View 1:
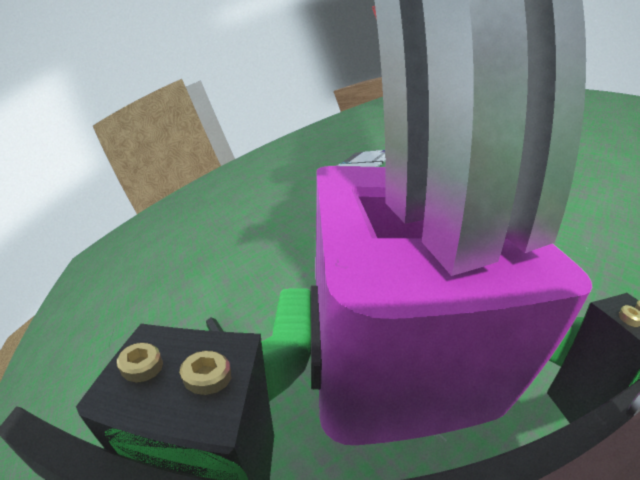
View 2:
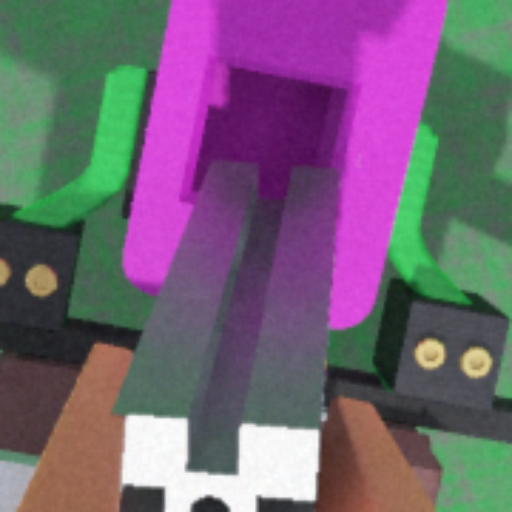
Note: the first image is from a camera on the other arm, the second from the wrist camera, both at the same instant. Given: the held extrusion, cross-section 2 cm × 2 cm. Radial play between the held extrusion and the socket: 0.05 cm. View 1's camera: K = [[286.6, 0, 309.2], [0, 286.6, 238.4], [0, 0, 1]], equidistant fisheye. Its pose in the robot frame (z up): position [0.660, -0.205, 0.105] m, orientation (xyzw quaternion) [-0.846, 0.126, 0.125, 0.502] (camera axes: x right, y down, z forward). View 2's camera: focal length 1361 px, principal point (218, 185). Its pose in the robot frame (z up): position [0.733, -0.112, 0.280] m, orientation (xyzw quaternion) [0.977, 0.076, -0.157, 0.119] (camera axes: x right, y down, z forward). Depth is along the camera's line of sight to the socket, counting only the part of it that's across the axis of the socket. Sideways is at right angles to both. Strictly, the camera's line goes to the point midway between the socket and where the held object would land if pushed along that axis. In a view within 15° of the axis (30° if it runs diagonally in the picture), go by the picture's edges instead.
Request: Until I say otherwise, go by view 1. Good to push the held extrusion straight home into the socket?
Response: No. Tilt the held extrusion's tail end 3.7° to the right and 6.5° further from the camera, pivoting on its leading end. Turn it 9.2° clockwise, as seen from its tail end. Move the held extrusion 8 mm to the left and 9 mm further from the camera. Then push it straight in.

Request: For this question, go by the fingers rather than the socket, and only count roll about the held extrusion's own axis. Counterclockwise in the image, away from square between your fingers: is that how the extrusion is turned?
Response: Yes
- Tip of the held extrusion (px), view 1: (469, 220)
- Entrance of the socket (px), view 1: (421, 208)
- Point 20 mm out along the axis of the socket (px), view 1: (434, 99)
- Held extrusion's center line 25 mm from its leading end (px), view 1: (480, 46)
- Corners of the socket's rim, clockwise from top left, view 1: (358, 189), (447, 192), (496, 233), (380, 233)
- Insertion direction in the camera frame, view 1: [0.00, 0.88, 0.47]
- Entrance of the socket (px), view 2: (269, 143)
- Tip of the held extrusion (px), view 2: (272, 225)
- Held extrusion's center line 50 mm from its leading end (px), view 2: (243, 359)
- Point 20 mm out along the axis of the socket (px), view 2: (276, 175)
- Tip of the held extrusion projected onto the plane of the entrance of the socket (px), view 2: (271, 219)
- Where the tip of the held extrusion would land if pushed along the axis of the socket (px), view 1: (464, 238)

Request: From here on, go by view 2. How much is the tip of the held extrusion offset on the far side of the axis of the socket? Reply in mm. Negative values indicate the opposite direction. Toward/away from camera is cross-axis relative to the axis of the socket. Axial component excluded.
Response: +12
